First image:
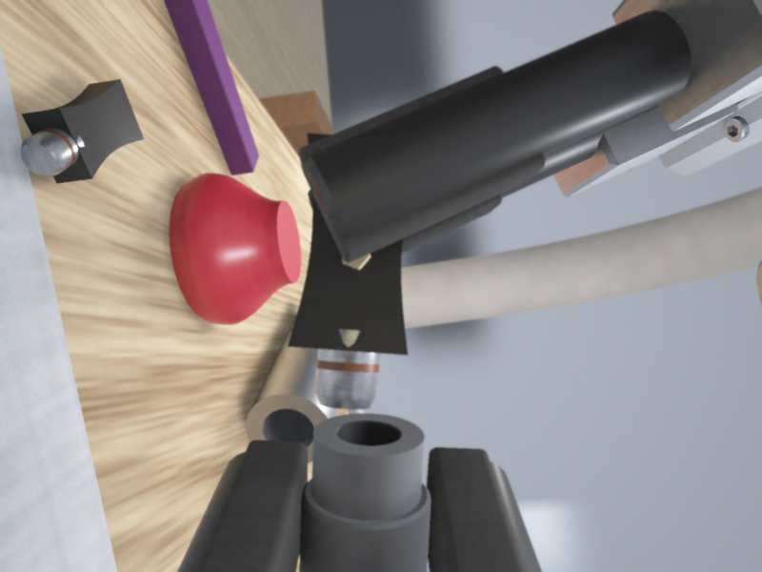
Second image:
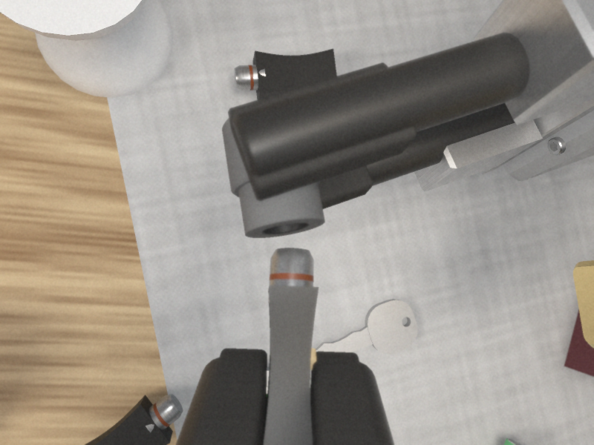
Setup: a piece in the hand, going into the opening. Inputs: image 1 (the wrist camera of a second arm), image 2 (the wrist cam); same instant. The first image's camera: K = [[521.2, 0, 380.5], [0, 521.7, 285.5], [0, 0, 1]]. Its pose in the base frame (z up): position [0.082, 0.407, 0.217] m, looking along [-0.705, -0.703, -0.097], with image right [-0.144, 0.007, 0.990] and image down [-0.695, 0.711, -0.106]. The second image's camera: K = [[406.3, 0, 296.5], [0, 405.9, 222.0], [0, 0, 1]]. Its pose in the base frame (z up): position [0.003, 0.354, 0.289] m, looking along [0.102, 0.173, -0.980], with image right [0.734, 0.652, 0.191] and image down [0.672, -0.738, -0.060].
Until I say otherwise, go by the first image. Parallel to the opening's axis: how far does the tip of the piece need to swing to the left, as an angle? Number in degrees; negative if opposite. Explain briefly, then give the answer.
Tip at [345, 405]
20 mm back along its center line: [355, 273]
If it were straight, that would be at [350, 272]
The difference has a component of 4.8 px to the right
At about 6.68 px/mm, that's 4.8 / 6.68 = 0.7 mm
Its back end leans asin(0.7 / 20) = 2° that way, so its tip points to the left
=> -2
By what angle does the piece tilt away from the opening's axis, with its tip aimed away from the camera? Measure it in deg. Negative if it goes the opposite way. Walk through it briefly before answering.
If it were straight, the piece would be seen about 71° from end-on
It's seen about 83° from end-on
Its back end leans 83 - 71 = 12° further from the camera, so its tip points nearer to the camera
=> -12
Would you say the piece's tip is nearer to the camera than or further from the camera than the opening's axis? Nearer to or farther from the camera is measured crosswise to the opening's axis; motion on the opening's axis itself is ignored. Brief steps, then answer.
The first image: tip at [345, 405], opening at [369, 432]
The second image: tip at [292, 250], opening at [285, 228]
Let g be the gap along the axis, d the offset away from the first image's camera, and s the offset to the right in the first image
s ≈ -3.8 mm
In the first image it looks 3.7 mm out along the axis: 0.93 g + 0.37 d + 0.01 s = 3.7
In the second image it looks 0.7 mm across the axis (right is positive): -1.0 d + 0.05 s = 0.7
Solving: g = 4.4 mm, d = -0.9 mm
=> Nearer
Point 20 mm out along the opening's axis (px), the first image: [374, 302]
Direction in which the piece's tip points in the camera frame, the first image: [-0.07, 0.99, -0.11]
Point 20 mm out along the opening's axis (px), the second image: [302, 325]
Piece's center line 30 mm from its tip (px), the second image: [287, 399]
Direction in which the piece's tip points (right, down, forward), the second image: [0.03, -0.97, 0.24]
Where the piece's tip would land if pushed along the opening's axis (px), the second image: [289, 231]
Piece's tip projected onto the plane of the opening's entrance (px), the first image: [344, 434]
